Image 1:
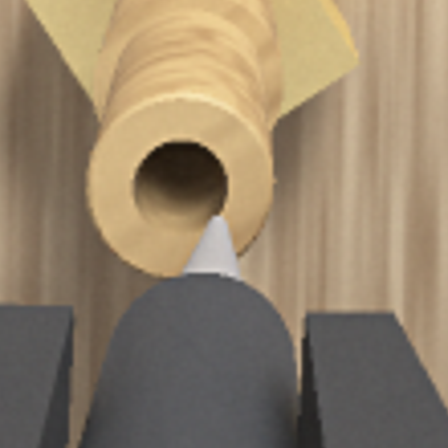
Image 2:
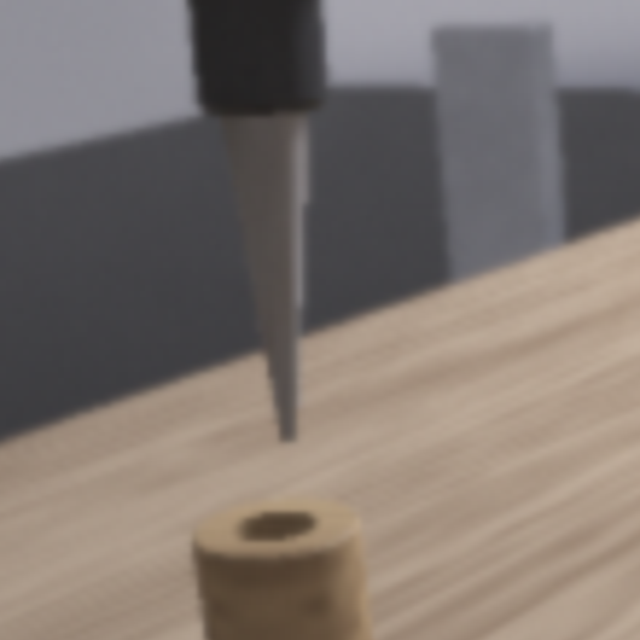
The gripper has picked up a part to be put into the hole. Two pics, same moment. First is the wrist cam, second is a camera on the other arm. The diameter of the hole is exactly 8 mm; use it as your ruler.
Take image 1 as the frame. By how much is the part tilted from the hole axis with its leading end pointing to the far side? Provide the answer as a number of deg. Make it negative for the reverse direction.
5
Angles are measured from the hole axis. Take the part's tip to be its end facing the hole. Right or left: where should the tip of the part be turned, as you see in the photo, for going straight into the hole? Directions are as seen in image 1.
left
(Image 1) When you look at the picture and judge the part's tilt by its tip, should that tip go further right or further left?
The tip should go further left.
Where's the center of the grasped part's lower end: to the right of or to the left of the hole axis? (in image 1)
Right
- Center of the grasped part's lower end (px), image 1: (217, 225)
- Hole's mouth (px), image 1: (180, 187)
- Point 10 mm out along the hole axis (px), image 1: (176, 234)
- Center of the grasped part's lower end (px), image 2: (289, 441)
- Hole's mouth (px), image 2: (275, 525)
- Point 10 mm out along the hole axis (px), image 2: (261, 422)
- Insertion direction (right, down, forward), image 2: [0.09, 0.92, 0.38]
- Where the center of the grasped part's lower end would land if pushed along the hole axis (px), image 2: (300, 531)
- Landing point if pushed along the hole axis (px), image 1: (218, 185)
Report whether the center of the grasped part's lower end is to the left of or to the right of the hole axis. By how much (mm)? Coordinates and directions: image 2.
Right, 2 mm
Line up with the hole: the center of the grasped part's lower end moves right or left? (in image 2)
Left
